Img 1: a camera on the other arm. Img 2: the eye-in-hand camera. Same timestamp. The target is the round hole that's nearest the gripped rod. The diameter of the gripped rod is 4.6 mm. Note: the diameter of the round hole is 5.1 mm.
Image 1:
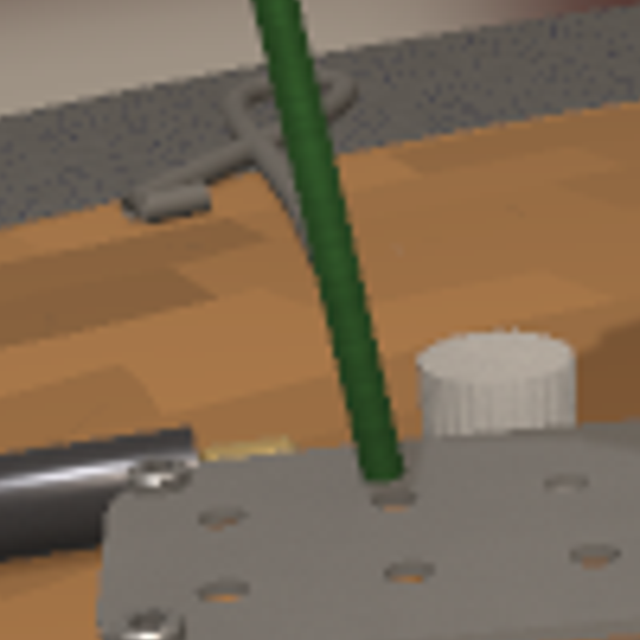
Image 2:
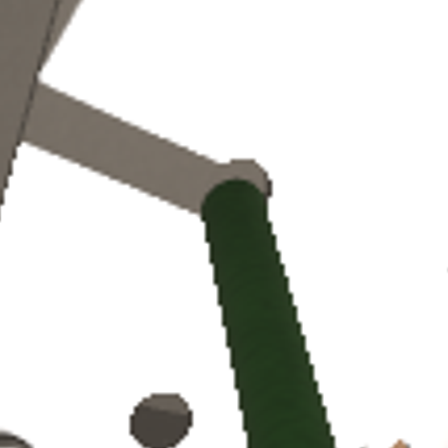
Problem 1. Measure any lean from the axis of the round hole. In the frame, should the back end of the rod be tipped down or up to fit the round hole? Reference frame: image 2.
up

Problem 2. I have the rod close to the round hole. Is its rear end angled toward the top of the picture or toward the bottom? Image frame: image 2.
Bottom

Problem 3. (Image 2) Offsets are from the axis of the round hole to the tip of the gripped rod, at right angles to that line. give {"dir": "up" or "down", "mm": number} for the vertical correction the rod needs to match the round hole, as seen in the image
{"dir": "up", "mm": 0.7}

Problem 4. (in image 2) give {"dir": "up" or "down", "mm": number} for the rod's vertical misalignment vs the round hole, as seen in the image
{"dir": "down", "mm": 0.7}

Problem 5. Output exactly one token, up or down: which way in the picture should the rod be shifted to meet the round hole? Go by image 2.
up

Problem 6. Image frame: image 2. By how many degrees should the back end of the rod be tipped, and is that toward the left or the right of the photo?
8°, toward the right.

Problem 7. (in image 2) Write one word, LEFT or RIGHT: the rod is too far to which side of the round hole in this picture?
LEFT

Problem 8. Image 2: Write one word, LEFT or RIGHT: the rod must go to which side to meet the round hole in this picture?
RIGHT

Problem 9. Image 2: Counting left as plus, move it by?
-0.8 mm
